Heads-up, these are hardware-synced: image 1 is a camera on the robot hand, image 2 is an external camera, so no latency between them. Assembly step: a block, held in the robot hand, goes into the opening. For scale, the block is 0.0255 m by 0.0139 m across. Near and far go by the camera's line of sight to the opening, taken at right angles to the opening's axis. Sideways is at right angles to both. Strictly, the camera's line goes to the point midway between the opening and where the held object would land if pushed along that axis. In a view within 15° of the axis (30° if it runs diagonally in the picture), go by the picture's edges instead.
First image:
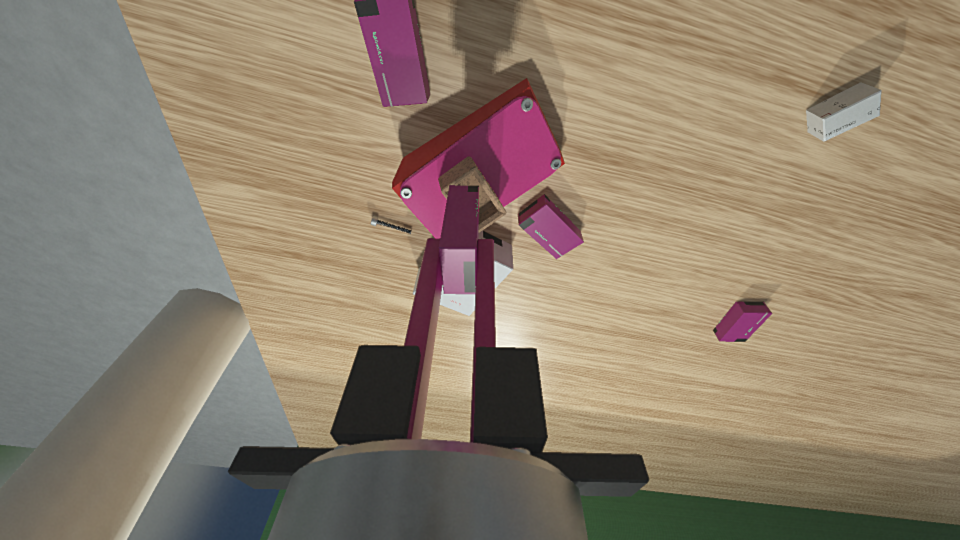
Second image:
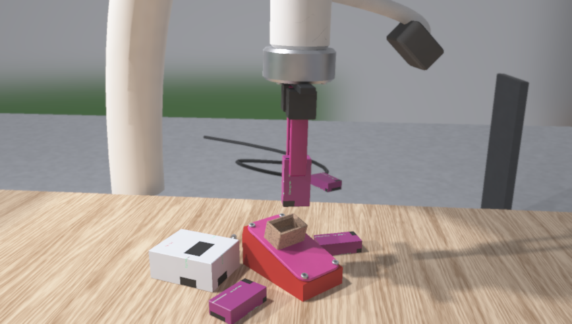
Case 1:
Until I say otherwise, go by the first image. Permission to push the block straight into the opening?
Not yet. Tilt the block's rear end 14 degrees right and 3 degrees closer to the camera, pivoting on its tip. Turn it 32 degrees counterclockwise, as seen from its rear end. Move the block 6 mm right and 8 mm farther from the camera. Then slide it straight in.
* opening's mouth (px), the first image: (475, 202)
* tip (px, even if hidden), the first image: (464, 207)
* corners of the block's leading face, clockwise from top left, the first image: (450, 185), (477, 185), (477, 228), (453, 227)
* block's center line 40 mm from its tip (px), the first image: (459, 261)
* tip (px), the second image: (295, 204)
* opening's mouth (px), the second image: (287, 223)
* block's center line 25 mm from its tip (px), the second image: (296, 179)
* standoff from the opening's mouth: 17 mm
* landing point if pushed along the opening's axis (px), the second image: (292, 218)
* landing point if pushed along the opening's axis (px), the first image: (459, 194)
